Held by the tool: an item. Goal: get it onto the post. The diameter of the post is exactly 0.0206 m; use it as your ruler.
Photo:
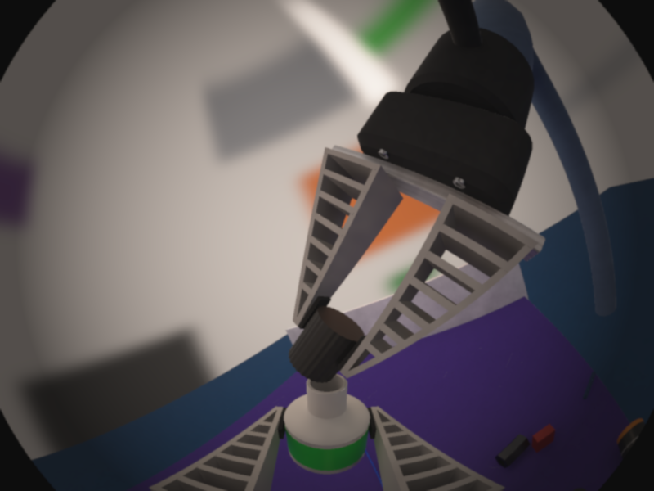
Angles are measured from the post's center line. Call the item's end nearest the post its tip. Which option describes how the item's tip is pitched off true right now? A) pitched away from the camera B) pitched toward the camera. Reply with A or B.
A

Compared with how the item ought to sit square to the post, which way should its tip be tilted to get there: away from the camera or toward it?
Toward it

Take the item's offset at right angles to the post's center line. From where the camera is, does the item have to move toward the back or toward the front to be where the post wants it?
front

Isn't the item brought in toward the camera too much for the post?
No

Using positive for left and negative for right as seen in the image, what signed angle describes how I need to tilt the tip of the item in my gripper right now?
-31.3°

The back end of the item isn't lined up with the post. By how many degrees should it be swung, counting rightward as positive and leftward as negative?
-31.3°

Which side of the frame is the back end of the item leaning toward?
Right

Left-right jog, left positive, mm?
-8 mm
